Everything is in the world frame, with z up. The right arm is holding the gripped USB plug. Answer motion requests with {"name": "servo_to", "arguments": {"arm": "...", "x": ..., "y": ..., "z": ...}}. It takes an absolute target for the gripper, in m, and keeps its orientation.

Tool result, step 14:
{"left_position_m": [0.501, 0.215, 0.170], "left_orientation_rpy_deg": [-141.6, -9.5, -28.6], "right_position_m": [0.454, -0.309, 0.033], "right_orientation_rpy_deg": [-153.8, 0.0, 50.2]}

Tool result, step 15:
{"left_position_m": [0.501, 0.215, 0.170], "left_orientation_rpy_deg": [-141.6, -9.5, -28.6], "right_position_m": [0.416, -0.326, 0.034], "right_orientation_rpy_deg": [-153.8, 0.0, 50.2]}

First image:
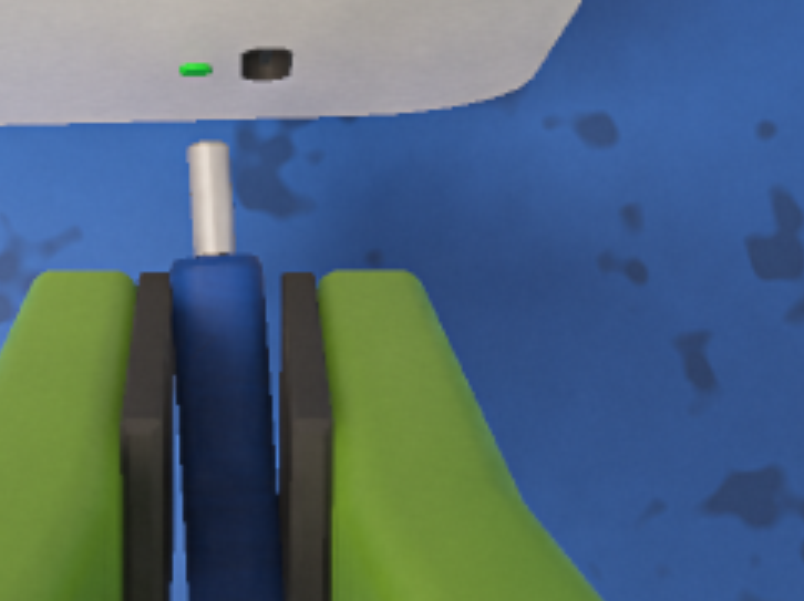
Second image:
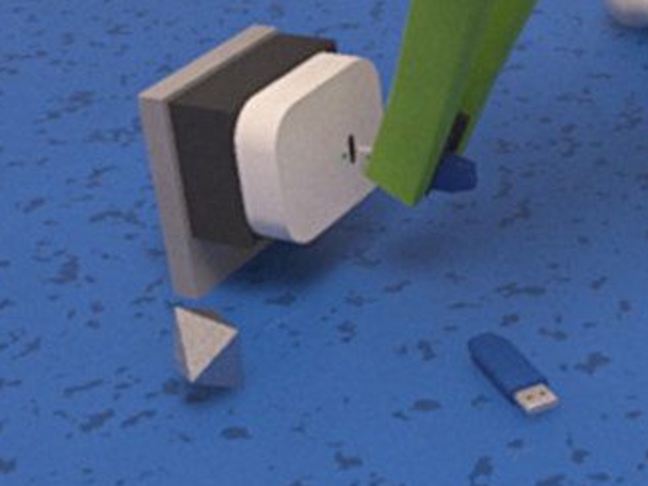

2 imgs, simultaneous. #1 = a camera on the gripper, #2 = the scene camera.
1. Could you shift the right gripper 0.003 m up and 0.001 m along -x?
{"name": "servo_to", "arguments": {"arm": "right", "x": 0.415, "y": -0.326, "z": 0.037}}
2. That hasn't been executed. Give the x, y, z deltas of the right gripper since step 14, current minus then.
[-0.038, -0.017, 0.001]
